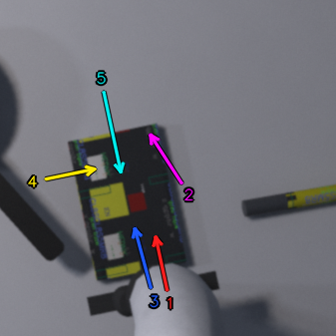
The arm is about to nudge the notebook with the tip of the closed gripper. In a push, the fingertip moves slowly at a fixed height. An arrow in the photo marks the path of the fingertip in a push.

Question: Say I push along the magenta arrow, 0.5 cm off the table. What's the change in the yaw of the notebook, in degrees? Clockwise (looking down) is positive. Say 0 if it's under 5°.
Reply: -9
